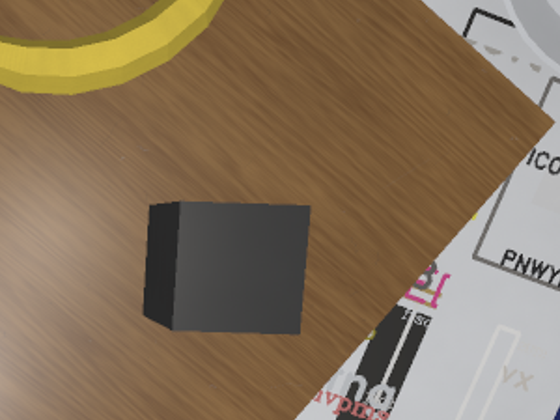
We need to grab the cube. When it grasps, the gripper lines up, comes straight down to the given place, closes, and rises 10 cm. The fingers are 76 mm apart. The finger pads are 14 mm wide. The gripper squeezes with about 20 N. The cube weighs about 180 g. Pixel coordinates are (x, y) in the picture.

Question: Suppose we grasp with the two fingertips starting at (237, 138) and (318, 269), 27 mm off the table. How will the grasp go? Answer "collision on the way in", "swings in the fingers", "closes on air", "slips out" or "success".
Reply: slips out
